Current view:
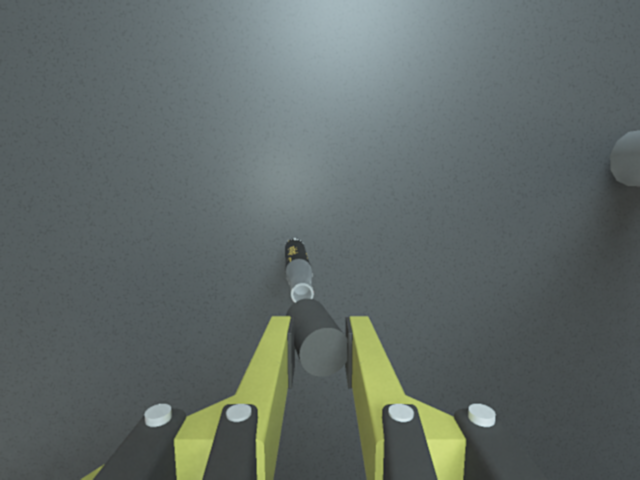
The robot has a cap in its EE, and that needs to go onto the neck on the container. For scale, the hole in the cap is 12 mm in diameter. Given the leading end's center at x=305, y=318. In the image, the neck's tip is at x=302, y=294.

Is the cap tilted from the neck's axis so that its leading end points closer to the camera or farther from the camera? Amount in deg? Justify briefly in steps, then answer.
If it were straight, the cap would be seen about 22° from end-on
It's seen about 25° from end-on
Its tail end leans 25 - 22 = 3° farther from the camera, so its leading end points closer to the camera
Answer: 3° closer
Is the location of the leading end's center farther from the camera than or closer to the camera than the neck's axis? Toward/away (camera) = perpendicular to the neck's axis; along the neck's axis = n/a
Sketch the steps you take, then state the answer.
Leading end at x=305, y=318, neck at x=302, y=294
Gap along the axis ≈ 23.0 mm
Pushed straight on, it lands at x=302, y=299
Its miss has a component of 5.0 px farther from the camera
Scale that way ≈ 2.11 px/mm
Offset = 5.0 / 2.11 = 2.4 mm
Answer: Farther
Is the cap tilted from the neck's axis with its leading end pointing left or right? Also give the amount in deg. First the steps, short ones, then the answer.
Leading end at x=305, y=318
20 mm back along its center line: x=318, y=339
If it were straight, that would be at x=309, y=340
The difference has a component of 8.6 px right
At about 2.94 px/mm, that's 8.6 / 2.94 = 2.9 mm
Its tail end leans asin(2.9 / 20) = 8° that way, so its leading end points left
Answer: 8° left
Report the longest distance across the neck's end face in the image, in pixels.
23
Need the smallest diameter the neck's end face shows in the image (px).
22
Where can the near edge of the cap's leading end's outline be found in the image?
x=302, y=298
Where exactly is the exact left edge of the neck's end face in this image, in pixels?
x=291, y=296
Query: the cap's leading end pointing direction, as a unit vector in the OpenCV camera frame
[-0.25, -0.17, 0.95]
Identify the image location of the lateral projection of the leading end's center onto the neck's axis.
x=305, y=312
